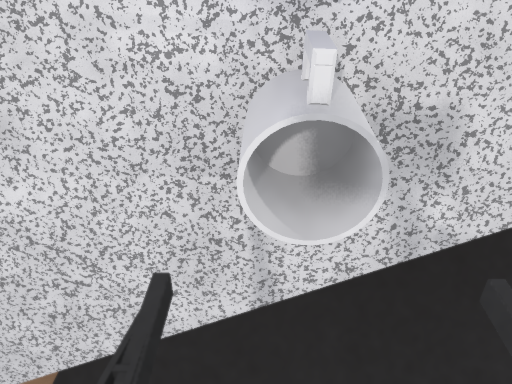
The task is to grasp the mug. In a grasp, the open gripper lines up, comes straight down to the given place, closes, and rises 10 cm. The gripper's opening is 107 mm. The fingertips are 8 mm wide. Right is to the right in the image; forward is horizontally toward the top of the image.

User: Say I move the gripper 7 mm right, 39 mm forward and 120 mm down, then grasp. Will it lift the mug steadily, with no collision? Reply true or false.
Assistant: true

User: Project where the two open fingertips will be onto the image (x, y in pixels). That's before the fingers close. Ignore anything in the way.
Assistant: [222, 78] and [418, 79]

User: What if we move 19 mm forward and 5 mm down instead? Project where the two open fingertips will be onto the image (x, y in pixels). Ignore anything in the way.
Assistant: [169, 231] and [493, 237]

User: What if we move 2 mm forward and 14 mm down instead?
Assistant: [179, 252] and [467, 257]
